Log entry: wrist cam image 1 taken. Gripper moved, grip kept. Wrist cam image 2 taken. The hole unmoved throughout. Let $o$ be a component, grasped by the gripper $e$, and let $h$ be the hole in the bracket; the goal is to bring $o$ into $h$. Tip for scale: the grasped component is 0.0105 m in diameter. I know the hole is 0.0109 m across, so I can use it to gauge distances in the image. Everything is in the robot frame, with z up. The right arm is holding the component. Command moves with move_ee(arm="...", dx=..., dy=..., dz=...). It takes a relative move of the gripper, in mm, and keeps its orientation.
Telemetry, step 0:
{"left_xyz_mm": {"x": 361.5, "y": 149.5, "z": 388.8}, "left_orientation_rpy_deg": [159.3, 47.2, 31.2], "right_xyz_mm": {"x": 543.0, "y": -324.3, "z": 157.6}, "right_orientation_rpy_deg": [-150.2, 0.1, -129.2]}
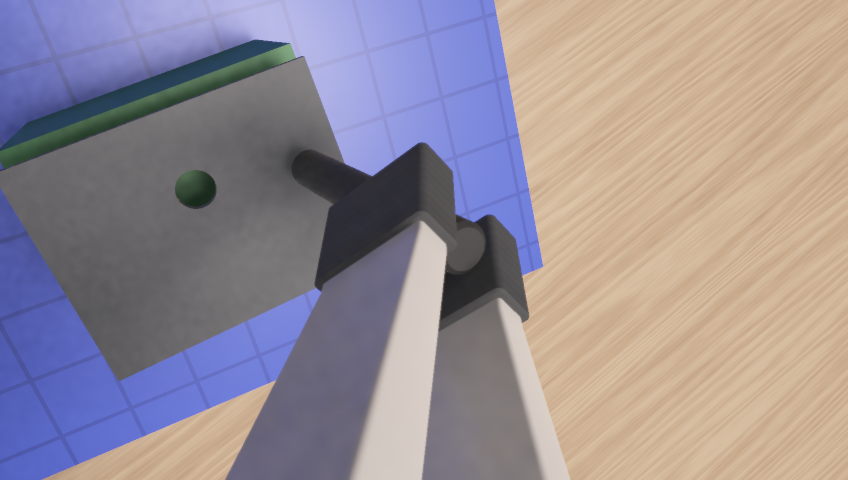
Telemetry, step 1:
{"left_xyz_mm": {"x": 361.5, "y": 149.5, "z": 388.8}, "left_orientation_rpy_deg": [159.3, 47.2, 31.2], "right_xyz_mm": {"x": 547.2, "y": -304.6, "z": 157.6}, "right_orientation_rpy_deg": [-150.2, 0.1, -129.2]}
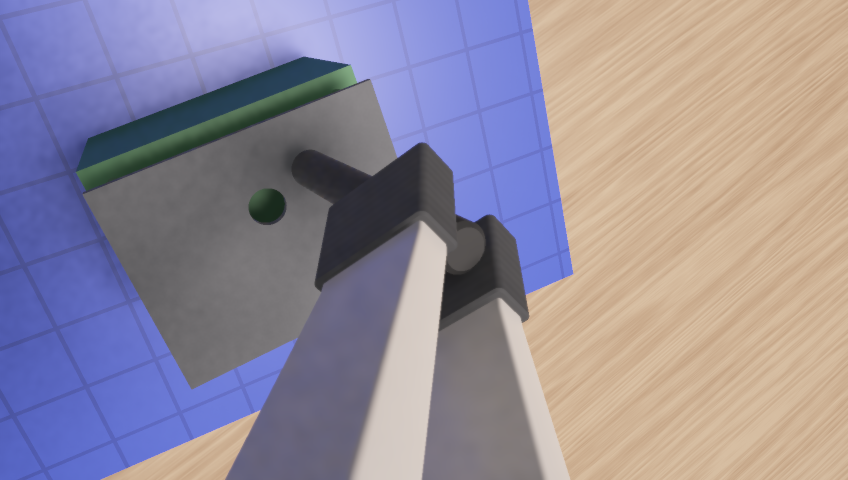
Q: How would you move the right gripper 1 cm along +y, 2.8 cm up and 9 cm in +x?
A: move_ee(arm="right", dx=90.0, dy=10.0, dz=28.0)

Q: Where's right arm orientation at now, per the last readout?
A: [-150.2, 0.1, -129.2]

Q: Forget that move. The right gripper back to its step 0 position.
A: move_ee(arm="right", dx=-4.2, dy=-19.7, dz=0.0)
